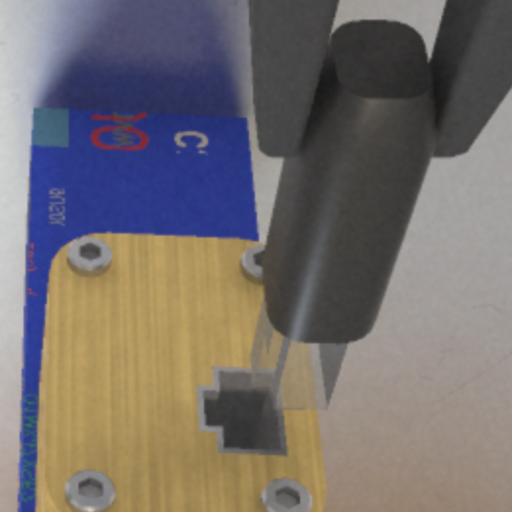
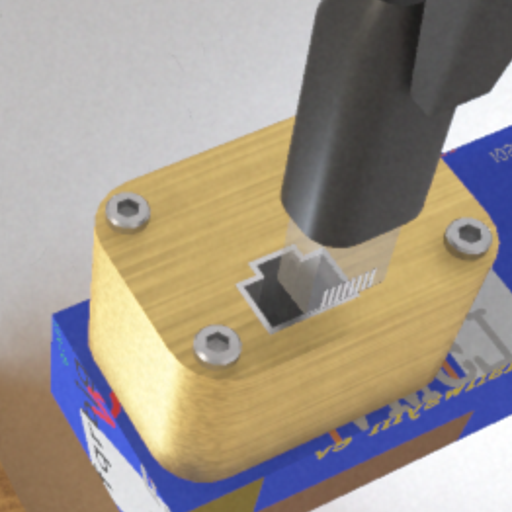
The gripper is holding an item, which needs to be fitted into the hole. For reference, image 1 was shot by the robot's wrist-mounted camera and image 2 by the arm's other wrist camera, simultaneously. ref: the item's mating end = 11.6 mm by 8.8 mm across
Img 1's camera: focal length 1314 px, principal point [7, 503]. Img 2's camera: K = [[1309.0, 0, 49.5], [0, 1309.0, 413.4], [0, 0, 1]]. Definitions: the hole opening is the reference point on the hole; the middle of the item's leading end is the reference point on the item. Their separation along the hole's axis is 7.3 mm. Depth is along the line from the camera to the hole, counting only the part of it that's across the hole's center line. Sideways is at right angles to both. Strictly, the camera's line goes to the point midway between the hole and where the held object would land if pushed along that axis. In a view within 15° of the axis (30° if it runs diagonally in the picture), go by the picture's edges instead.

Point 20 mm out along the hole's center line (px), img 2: [325, 192]
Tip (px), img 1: [295, 373]
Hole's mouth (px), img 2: [297, 290]
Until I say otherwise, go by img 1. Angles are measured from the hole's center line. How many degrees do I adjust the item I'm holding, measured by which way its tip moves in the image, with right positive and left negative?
-3°
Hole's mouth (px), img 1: [249, 410]
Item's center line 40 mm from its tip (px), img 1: [363, 125]
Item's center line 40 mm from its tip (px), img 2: [395, 33]
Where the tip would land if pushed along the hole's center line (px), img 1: [283, 408]
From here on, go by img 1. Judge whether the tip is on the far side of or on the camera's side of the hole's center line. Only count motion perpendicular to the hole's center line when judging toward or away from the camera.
Far side
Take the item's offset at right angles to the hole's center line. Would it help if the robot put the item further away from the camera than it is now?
No
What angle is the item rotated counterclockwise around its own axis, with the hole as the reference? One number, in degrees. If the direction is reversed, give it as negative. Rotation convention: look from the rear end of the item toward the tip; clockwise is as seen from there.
+1
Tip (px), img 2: [330, 281]
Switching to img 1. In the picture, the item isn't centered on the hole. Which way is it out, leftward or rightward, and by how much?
Rightward, 4.0 mm
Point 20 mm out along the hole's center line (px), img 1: [281, 308]
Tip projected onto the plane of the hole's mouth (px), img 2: [319, 313]
